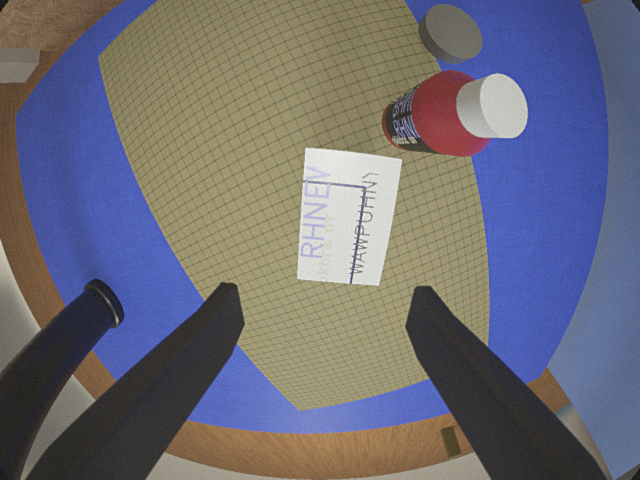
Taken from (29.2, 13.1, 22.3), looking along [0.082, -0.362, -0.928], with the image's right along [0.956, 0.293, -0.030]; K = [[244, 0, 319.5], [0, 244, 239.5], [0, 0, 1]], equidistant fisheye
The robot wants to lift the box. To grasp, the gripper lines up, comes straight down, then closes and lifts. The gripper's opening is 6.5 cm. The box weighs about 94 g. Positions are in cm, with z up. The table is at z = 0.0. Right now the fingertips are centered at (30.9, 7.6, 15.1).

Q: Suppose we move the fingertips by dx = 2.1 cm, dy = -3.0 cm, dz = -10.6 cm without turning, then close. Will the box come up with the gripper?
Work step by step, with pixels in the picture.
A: Open fingertips: (300, 263) and (379, 264)
Their height above the table: 4.5 cm
Way in: clear.
The fingers overlap it by 4.8 cm from their tips.
They only catch its edge, so the first finger pushes it aside.
Answer: No

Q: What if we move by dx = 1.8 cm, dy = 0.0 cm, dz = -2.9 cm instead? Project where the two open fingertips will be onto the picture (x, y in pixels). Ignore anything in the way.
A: (294, 281) and (423, 281)

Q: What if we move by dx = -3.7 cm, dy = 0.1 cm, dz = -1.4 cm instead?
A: (177, 259) and (319, 264)
